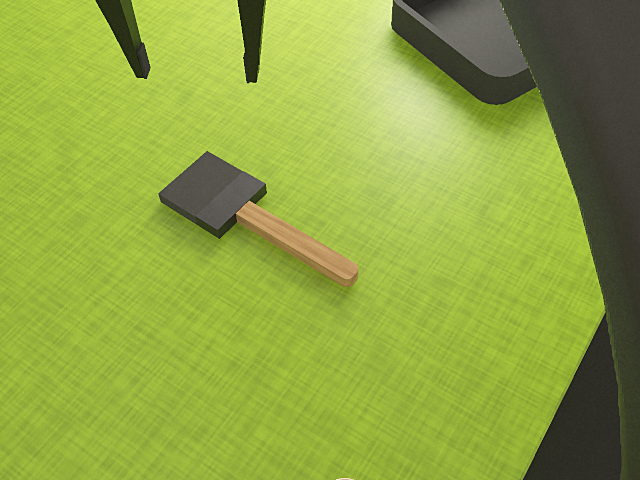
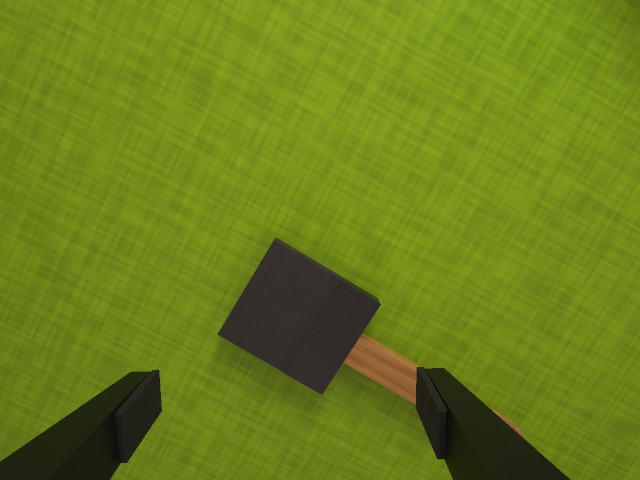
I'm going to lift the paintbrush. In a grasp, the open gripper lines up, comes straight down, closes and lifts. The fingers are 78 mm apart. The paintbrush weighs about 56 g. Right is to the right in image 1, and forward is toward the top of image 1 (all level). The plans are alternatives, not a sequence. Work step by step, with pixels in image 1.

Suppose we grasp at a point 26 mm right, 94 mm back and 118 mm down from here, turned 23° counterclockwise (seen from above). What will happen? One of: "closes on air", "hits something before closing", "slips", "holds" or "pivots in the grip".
Open fingertips: (194, 274) and (285, 249)
Their height above the table: 9 mm
Way in: a finger hits the paintbrush at (283, 241).
Answer: hits something before closing

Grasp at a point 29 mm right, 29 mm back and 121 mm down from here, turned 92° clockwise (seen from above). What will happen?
Open fingertips: (240, 239) and (256, 171)
Their height above the table: 5 mm
Way in: clear.
The fingers overlap it by 8 mm from their tips.
Width at the pads: 54 mm
Once gripped, the pads press on it about 20° from head-on.
Weight: about 56 g
Center of mass: (241, 210), 10 mm horizontally from the middle of where it's gripped
The pads can hold that.
Answer: It's held firmly, and lifts cleanly.
